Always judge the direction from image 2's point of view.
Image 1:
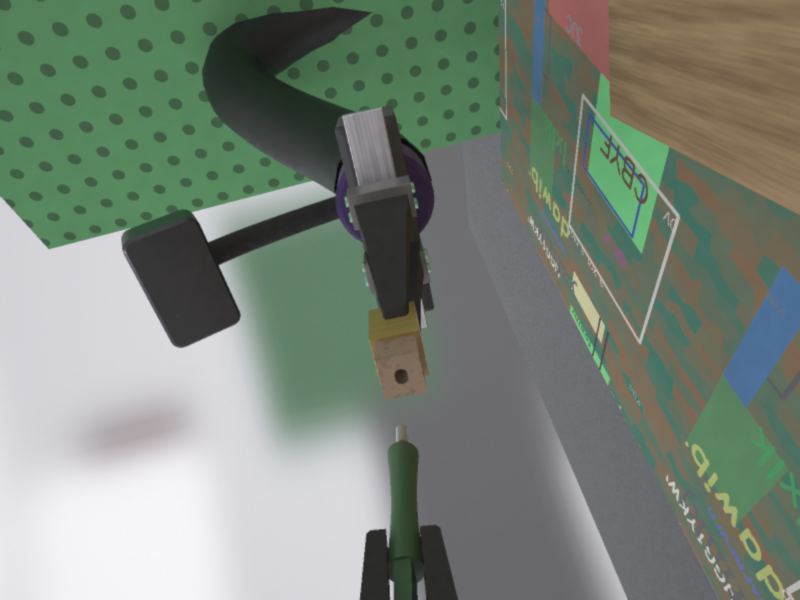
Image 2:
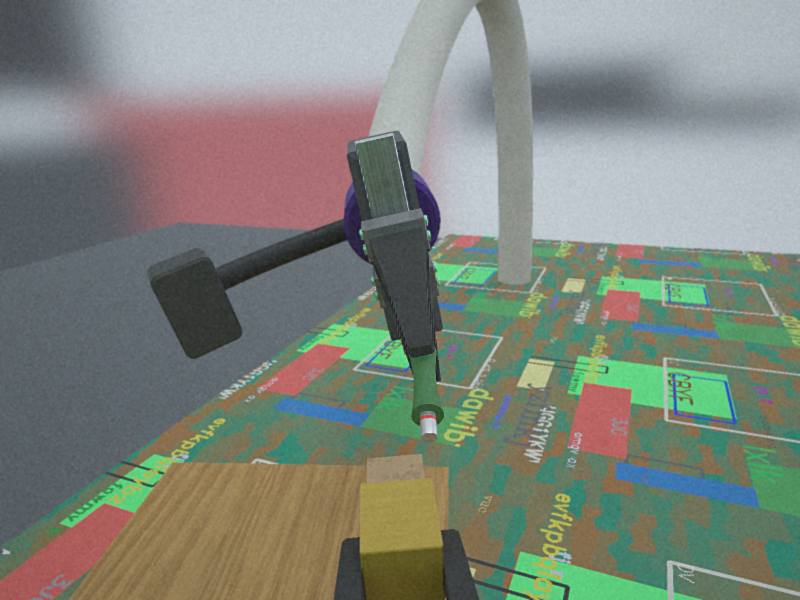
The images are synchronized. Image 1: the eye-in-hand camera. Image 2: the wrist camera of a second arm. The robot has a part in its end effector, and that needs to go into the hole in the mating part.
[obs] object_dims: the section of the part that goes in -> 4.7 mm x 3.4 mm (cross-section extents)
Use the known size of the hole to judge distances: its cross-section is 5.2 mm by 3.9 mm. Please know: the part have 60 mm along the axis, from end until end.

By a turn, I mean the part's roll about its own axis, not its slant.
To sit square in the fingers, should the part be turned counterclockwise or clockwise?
Counterclockwise
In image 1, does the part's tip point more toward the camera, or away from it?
Away
